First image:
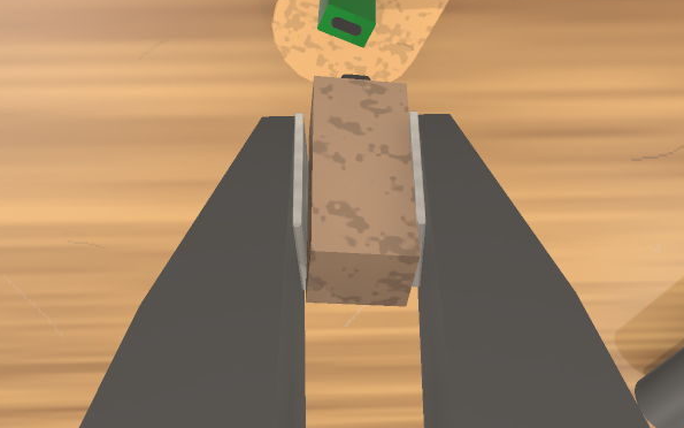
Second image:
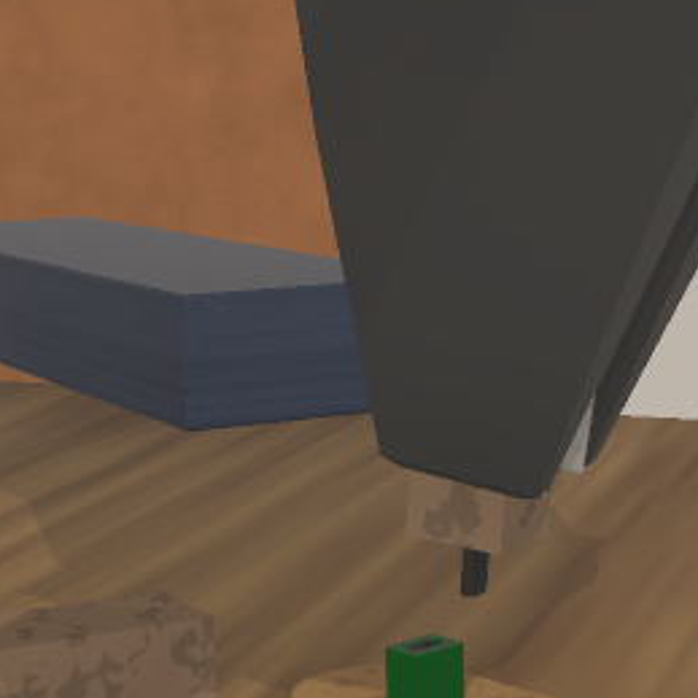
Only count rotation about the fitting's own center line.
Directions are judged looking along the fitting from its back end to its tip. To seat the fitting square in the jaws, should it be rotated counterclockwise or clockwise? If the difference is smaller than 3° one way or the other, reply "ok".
counterclockwise
